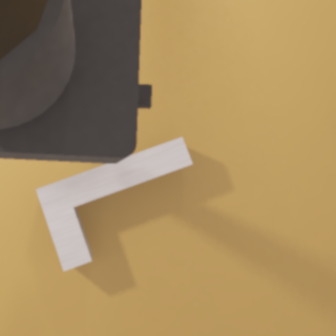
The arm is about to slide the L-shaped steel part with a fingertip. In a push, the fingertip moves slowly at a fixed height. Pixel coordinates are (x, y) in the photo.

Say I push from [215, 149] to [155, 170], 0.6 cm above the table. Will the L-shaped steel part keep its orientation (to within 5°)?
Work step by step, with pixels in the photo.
In the photo, it goes mostly left.
The center of mass is at [102, 191].
The push's line passes through the center of mass.
Pushing left, through the center of mass, slides it with almost no turn.
Answer: Yes.
